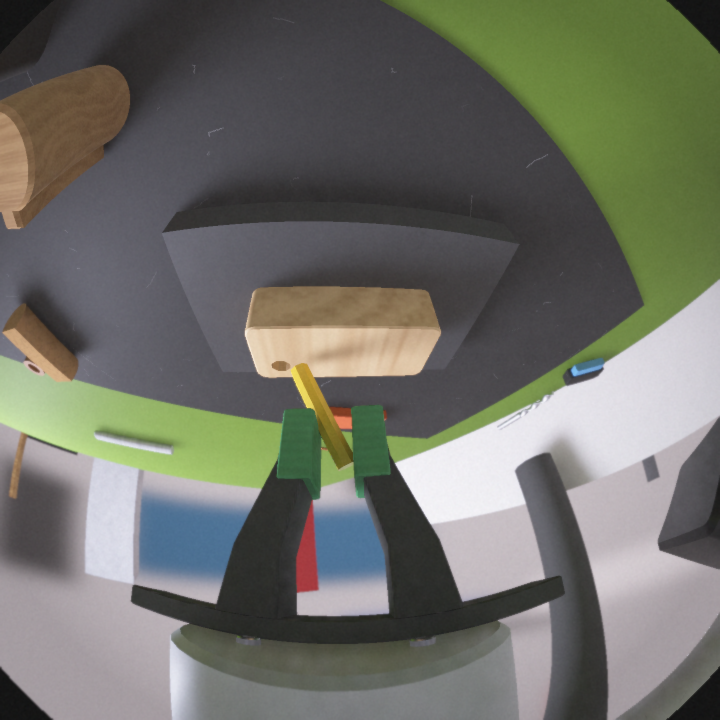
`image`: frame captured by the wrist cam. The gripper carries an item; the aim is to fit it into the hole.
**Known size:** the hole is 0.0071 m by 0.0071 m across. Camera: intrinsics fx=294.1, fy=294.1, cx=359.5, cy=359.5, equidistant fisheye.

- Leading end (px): (299, 368)
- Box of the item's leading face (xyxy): [290, 363, 307, 374]
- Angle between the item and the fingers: 29.4°
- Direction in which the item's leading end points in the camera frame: [-0.47, -0.77, 0.43]
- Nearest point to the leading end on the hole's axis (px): (280, 372)
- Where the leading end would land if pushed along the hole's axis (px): (299, 362)
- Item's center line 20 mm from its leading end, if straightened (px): (298, 420)
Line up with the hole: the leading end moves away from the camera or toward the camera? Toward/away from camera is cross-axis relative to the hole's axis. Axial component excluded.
Away
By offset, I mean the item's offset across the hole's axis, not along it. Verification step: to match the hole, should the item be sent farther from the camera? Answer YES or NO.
YES
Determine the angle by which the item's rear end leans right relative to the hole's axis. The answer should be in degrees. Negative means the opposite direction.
23.2
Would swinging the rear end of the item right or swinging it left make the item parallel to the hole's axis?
Left
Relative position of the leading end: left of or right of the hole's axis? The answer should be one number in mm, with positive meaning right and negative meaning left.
6.8
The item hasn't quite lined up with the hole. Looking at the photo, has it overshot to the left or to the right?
It has overshot to the right.
